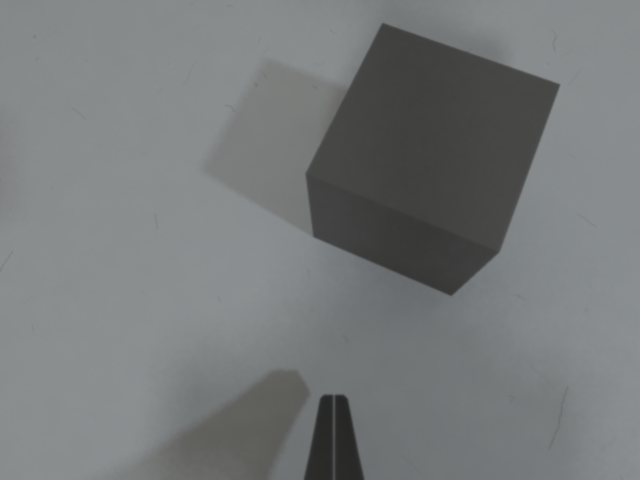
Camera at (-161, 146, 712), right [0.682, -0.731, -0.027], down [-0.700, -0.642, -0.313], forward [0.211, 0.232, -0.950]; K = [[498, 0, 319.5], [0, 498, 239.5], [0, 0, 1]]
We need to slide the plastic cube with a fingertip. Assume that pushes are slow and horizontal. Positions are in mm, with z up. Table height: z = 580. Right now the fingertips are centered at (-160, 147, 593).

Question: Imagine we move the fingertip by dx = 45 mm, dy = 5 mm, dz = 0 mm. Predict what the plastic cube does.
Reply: It slides, and turns counterclockwise by about 15° (seen from above).
